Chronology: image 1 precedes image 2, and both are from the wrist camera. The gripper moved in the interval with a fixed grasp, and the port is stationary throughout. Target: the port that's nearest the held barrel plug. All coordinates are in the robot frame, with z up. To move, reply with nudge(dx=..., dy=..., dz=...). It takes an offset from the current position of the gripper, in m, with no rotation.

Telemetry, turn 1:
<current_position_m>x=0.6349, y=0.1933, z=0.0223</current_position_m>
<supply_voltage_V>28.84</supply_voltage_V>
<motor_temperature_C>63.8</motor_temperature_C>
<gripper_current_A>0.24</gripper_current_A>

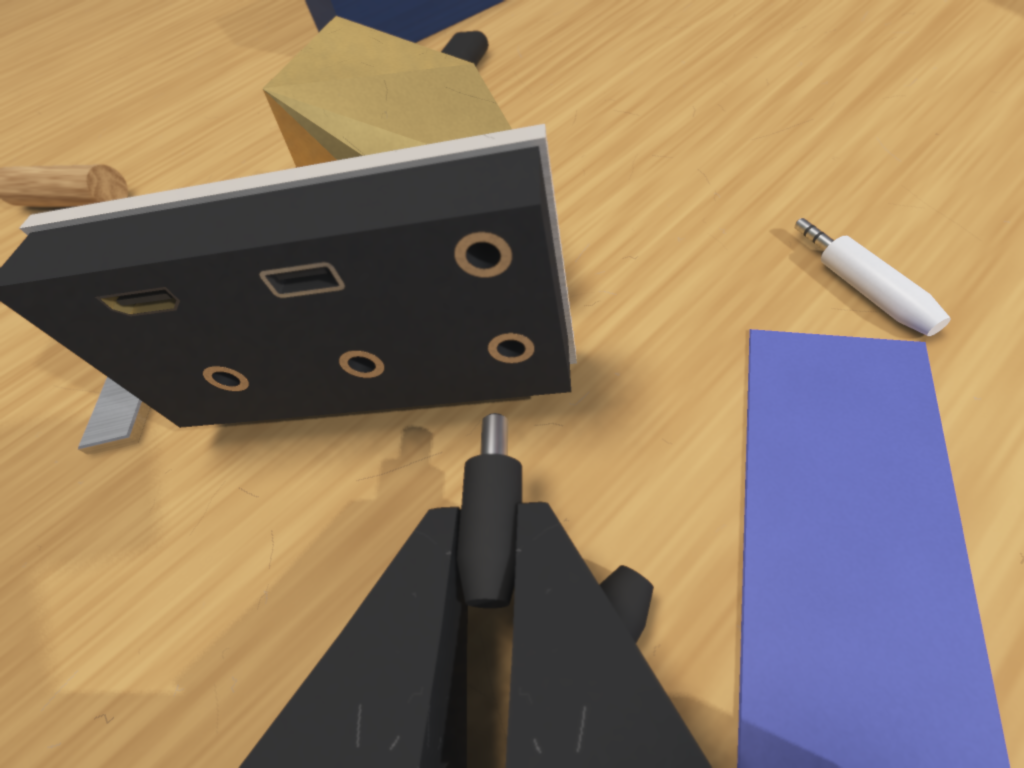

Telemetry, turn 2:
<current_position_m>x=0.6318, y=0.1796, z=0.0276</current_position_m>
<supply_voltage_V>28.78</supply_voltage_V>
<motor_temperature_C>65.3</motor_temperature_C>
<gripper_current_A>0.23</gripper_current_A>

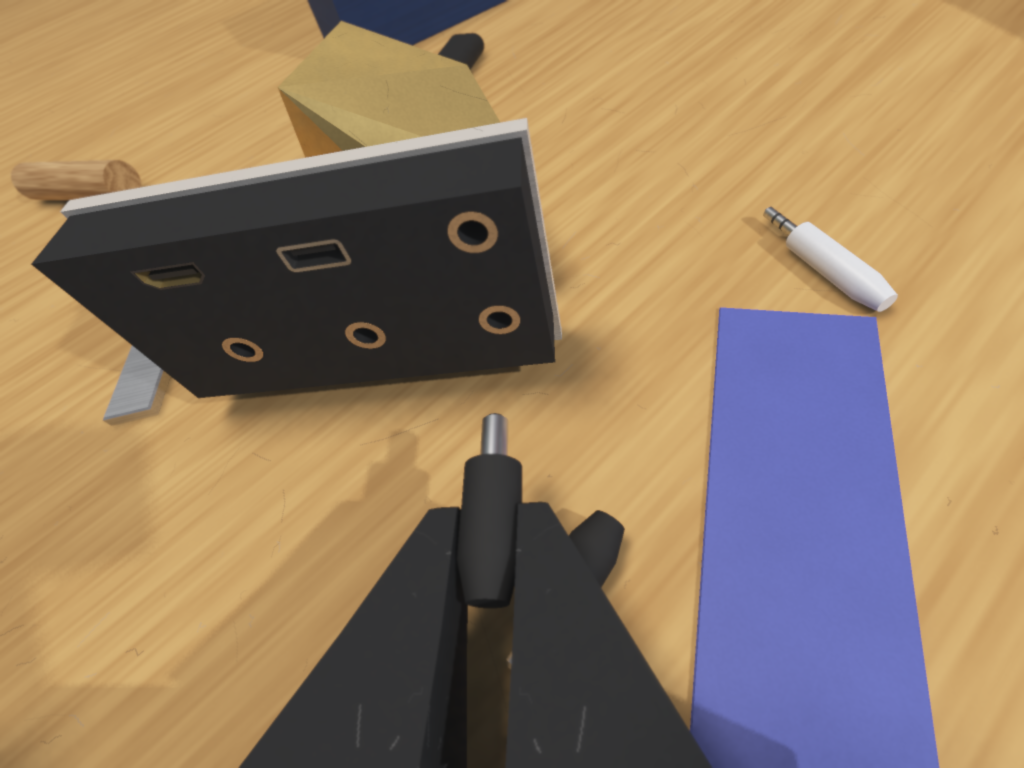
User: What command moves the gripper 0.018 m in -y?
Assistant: nudge(dx=0.0000, dy=-0.0180, dz=0.0000)
